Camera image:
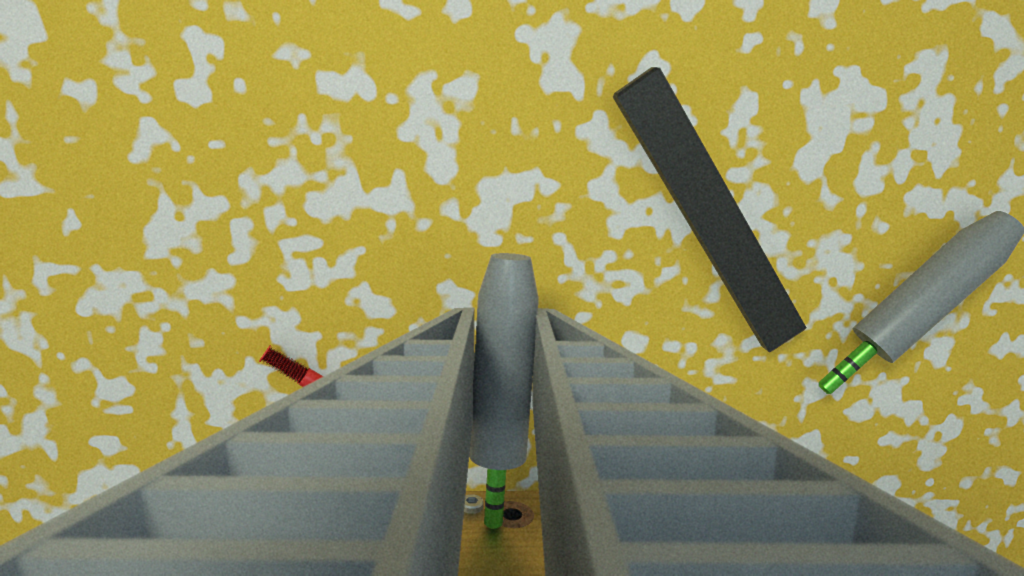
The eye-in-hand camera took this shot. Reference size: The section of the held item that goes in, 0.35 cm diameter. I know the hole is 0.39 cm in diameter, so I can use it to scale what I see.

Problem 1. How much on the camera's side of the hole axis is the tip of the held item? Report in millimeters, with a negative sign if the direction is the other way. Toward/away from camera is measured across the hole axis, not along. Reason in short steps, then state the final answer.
Tip at [493, 525], hole at [512, 514]
Gap along the axis ≈ 0.2 mm
Pushed straight in, it lands at [493, 526]
Its miss has a component of 13.4 px towards the camera
Scale that way ≈ 3.27 px/mm
Offset = 13.4 / 3.27 = 4.1 mm
Answer: 4.1

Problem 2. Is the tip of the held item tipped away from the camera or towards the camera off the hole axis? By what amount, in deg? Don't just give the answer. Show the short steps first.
If it were straight, the held item would be seen about 54° from end-on
It's seen about 58° from end-on
Its tail end leans 58 - 54 = 4° away from the camera, so its tip points towards the camera
Answer: 4° towards
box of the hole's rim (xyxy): [502, 508, 522, 520]
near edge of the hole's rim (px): [511, 520]
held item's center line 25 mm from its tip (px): [501, 399]
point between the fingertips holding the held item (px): [503, 354]
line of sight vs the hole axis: 55°
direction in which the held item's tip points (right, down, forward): [-0.07, 0.97, 0.21]
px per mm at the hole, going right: 5.2
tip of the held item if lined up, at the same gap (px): [512, 513]
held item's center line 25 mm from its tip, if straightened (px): [501, 403]
